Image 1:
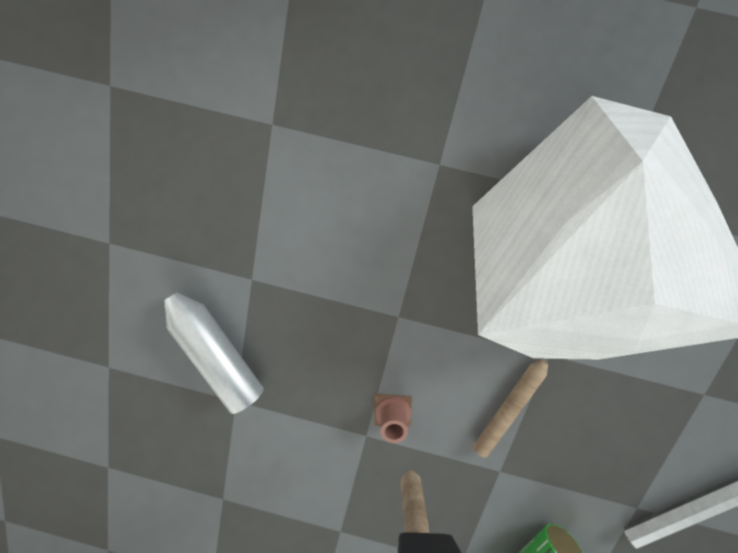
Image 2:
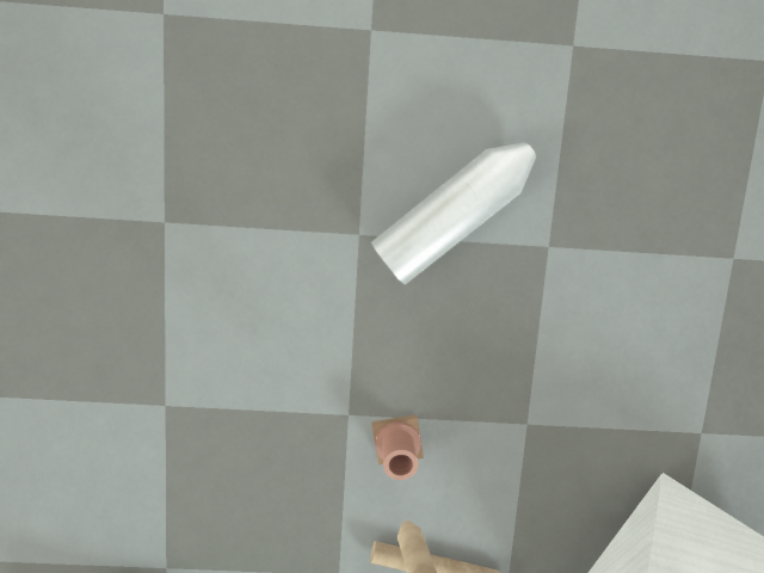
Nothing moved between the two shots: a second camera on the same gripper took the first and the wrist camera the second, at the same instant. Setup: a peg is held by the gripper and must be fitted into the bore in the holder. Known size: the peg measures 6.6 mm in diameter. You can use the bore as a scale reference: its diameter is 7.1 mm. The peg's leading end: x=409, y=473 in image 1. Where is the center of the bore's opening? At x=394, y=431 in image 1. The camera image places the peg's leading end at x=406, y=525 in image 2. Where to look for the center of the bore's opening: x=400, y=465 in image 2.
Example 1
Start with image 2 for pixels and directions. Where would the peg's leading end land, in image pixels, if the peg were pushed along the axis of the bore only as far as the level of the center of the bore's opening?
x=400, y=478

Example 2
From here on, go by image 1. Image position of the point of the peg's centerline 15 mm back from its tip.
x=413, y=505

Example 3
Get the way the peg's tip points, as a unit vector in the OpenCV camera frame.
[0.00, -0.21, 0.98]

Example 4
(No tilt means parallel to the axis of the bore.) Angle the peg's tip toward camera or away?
toward

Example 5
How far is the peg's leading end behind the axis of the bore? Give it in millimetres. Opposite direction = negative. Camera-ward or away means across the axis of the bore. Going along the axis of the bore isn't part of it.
1.0

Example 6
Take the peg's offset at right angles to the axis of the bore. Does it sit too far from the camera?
Yes.

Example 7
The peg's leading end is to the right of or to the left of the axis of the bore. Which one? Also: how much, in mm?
4.4 mm right

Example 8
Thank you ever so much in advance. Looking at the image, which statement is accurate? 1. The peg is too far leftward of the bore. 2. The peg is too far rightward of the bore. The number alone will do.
2

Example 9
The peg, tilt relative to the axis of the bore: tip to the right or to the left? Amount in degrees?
1.4 degrees left

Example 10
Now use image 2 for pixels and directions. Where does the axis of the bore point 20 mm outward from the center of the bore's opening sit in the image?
x=406, y=510

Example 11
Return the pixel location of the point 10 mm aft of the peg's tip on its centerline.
x=415, y=552

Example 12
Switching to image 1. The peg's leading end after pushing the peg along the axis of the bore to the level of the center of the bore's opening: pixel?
x=406, y=433

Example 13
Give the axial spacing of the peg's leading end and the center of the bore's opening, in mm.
19.9

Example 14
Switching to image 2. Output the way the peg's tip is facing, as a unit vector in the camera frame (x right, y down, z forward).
[-0.18, -0.28, 0.94]
